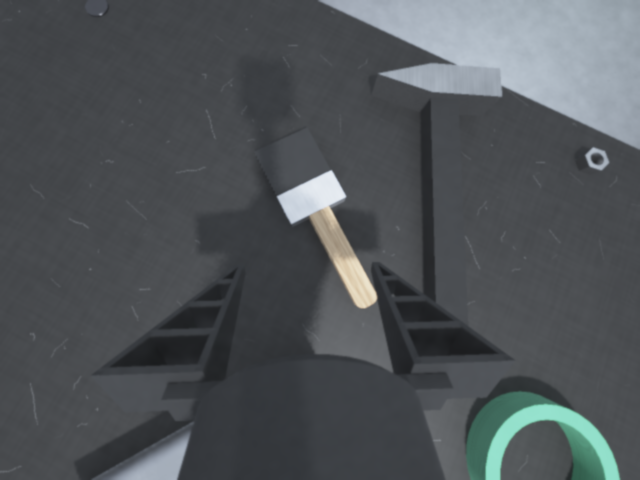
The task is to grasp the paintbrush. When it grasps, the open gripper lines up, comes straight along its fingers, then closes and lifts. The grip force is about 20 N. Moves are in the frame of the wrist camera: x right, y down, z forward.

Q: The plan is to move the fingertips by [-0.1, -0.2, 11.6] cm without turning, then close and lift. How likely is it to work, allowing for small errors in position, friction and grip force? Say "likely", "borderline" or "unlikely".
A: unlikely
